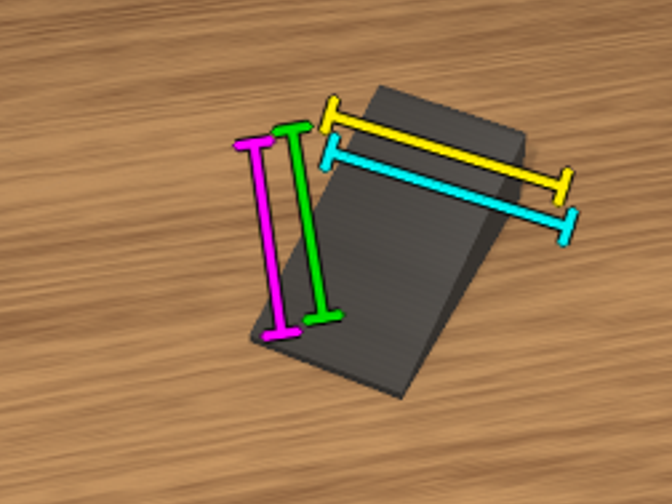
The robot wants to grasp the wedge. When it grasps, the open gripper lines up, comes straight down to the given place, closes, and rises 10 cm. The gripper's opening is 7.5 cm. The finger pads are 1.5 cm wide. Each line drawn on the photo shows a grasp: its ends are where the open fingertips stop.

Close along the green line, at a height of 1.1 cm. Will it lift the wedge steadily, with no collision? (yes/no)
no
